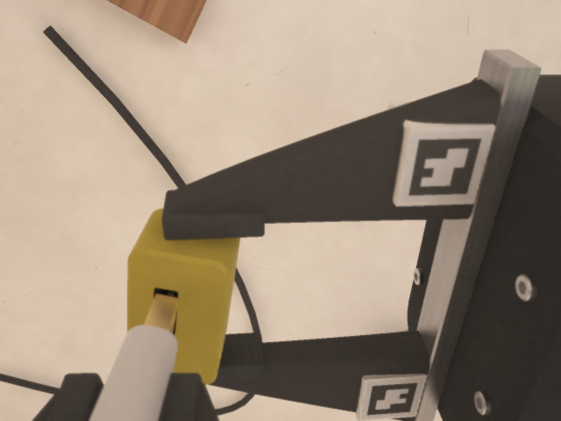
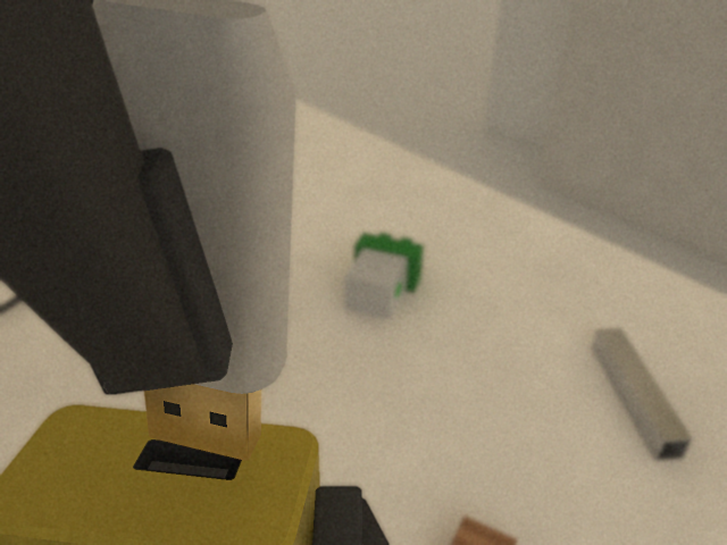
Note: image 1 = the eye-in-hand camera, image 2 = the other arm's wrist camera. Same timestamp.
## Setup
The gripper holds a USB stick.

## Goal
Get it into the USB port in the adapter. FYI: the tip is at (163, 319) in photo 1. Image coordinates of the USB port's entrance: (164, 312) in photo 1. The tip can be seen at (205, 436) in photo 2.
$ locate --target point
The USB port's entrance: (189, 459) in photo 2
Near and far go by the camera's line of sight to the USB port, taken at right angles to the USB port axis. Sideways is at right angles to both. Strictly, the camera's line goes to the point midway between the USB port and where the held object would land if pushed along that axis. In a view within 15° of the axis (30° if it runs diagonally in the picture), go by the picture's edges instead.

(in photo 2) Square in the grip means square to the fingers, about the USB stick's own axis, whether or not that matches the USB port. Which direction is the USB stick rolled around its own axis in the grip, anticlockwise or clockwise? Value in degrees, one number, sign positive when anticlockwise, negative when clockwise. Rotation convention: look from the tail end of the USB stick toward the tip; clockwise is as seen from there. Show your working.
Across its tip, its midline runs from (157, 424) to (255, 447)
Square in the fingers, that would run from (152, 434) to (258, 437)
So it's rolled about 15° clockwise
Answer: -15
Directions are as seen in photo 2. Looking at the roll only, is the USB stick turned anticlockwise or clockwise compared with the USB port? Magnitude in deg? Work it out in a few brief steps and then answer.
Across its tip, its midline runs from (157, 424) to (255, 447)
Matched to the USB port, that would run from (155, 427) to (256, 444)
So it's rolled about 4° clockwise
Answer: 4° clockwise
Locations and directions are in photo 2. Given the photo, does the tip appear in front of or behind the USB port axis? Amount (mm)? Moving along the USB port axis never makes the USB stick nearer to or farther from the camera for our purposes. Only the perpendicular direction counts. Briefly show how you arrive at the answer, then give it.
Photo 2: tip at (205, 436), USB port at (189, 459)
Photo 1: tip at (163, 319), USB port at (164, 312)
Let g be the gap along the axis, d the offset away from photo 2's camera, and s the offset to the right in photo 2
s ≈ 2.2 mm
In photo 2 it looks 2.1 mm out along the axis: 0.72 g + 0.7 d - 0.01 s = 2.1
In photo 1 it looks 0.2 mm across the axis (right is positive): -0.78 d - 0.63 s = 0.2
Solving: g = 4.9 mm, d = -2.0 mm
Answer: 2.0 mm in front
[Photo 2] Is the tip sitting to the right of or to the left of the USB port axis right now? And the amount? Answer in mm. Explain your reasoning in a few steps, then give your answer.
Tip at (205, 436), USB port at (189, 459)
Gap along the axis ≈ 5.0 mm
Pushed straight in, it lands at (210, 467)
Its miss has a component of 19.2 px to the right
Scale that way ≈ 8.71 px/mm
Offset = 19.2 / 8.71 = 2.2 mm
Answer: 2.2 mm right
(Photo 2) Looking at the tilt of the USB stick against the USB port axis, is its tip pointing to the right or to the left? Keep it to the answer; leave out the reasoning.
left
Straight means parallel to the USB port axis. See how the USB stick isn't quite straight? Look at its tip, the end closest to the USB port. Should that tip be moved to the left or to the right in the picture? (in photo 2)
Right
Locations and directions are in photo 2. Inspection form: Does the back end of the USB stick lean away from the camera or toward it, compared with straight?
The back end leans 4° toward the camera.
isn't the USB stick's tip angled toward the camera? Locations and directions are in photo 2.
no
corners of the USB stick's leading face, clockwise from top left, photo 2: (166, 411), (262, 433), (248, 462), (147, 438)
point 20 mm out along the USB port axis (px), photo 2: (166, 321)
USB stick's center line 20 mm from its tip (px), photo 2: (198, 294)
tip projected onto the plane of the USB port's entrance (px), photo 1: (169, 302)
